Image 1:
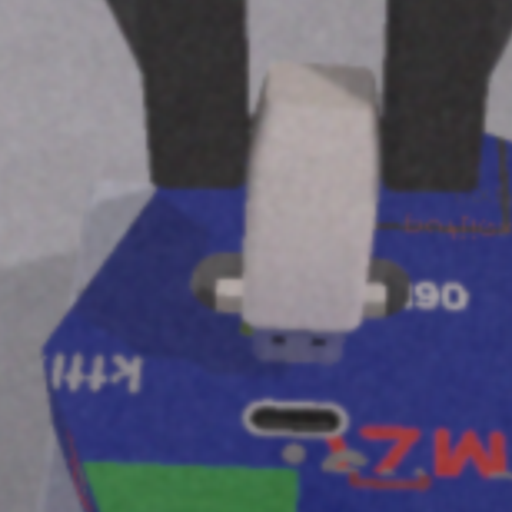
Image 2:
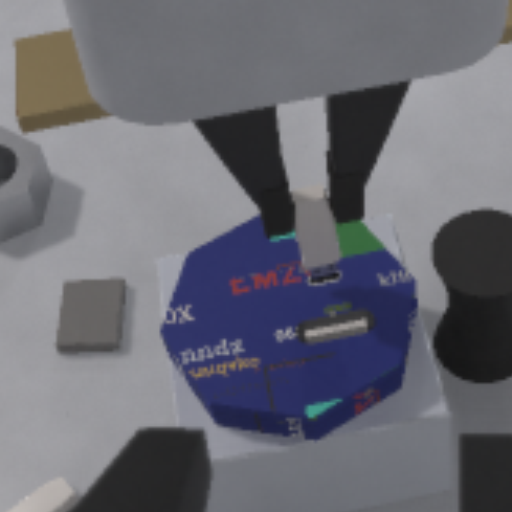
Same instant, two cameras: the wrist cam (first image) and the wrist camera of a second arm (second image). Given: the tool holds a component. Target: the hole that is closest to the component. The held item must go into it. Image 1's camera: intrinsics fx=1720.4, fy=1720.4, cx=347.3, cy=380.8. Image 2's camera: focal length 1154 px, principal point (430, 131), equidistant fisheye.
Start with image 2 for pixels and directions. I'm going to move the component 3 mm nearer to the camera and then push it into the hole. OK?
Not yet. That move goes the wrong way. Tilt the component's top 2° to the right, pivoting on its lower end. Shift the component 3 mm further from the camera. Then slide it straight in.
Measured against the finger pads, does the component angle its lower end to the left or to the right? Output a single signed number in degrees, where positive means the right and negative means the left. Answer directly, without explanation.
3
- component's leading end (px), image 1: (297, 353)
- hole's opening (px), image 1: (295, 419)
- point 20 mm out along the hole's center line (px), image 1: (299, 276)
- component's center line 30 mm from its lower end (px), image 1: (318, 116)
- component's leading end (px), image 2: (324, 272)
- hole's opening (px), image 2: (324, 277)
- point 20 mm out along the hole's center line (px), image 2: (317, 233)
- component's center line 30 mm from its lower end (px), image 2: (309, 202)
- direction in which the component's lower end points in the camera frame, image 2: [0.06, 0.70, 0.71]
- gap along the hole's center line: 6 mm
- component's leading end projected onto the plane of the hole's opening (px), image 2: (326, 286)
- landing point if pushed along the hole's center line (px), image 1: (295, 394)
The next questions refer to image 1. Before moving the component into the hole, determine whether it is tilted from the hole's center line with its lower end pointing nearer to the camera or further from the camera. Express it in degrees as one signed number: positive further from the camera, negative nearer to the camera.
1
